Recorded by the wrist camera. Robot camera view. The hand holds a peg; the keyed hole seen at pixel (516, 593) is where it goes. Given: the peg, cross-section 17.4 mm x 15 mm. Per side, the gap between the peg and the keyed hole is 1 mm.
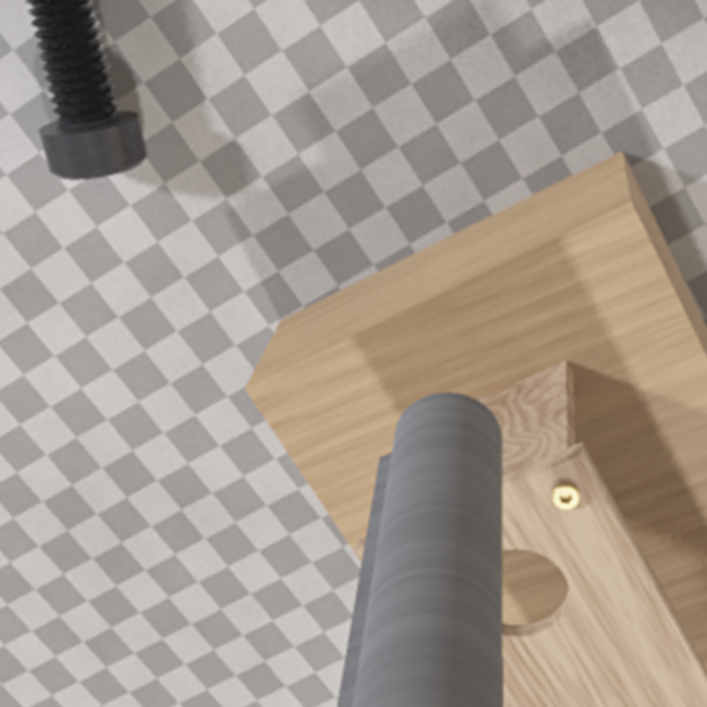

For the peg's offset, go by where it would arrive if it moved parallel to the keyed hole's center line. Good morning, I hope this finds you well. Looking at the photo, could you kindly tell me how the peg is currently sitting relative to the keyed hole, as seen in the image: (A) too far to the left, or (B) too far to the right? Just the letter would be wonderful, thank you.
A
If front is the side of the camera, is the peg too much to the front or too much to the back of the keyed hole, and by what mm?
Too much to the front, 34.1 mm.
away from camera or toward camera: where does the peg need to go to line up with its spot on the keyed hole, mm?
away from camera, 34.1 mm
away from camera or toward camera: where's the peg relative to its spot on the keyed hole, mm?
toward camera, 34.1 mm
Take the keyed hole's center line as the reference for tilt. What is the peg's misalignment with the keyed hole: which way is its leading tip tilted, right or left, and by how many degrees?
Left, 3 degrees
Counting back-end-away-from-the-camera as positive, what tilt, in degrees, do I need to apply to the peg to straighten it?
-2 degrees
